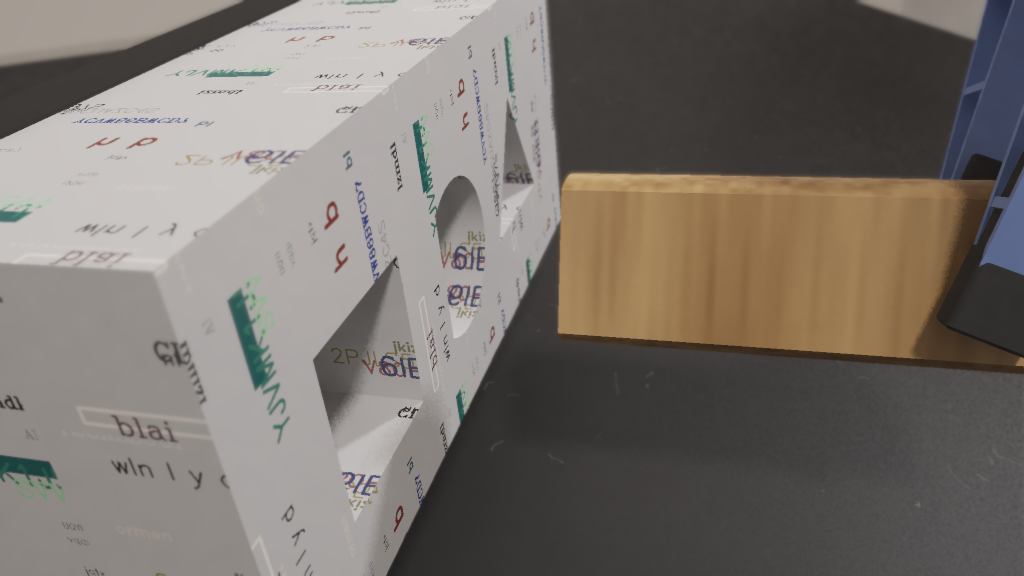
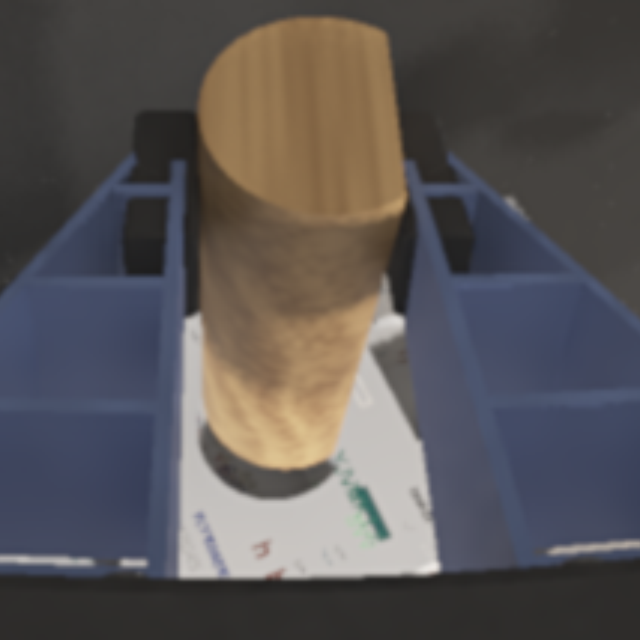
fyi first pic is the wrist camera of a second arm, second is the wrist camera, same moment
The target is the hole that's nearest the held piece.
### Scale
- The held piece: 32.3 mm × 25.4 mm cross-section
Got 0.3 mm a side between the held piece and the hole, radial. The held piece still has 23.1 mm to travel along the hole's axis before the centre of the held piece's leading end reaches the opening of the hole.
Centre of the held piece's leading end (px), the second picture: [284, 391]
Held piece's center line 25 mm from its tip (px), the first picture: [702, 263]
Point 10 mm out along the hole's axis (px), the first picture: [507, 259]
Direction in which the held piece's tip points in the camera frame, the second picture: [0.00, 0.59, 0.81]
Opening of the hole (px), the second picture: [272, 429]
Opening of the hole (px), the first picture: [460, 257]
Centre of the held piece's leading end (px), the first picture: [570, 257]
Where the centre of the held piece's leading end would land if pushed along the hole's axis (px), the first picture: [458, 252]
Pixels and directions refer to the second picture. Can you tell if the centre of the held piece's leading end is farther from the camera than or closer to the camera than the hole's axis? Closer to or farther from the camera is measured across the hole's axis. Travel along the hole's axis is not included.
Closer
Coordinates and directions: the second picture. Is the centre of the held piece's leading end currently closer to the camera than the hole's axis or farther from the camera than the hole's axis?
Closer
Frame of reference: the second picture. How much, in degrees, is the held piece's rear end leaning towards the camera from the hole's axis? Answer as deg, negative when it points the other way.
0
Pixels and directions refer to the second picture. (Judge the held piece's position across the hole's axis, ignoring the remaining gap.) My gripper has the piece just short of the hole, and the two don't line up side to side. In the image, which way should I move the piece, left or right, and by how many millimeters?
Left, 1 mm
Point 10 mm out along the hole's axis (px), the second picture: [275, 412]
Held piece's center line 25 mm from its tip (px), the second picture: [292, 336]
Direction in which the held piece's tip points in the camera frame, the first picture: [-0.96, -0.05, 0.28]
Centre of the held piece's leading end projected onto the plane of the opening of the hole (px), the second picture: [278, 433]
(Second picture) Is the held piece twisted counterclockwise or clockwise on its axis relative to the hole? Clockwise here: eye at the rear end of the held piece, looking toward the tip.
Clockwise
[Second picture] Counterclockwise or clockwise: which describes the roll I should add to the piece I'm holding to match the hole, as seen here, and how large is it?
Counterclockwise, 22°.
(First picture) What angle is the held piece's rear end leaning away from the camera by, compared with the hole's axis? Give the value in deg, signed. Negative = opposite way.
0
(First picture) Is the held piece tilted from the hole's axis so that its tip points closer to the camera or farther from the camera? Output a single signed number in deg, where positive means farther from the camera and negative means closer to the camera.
0
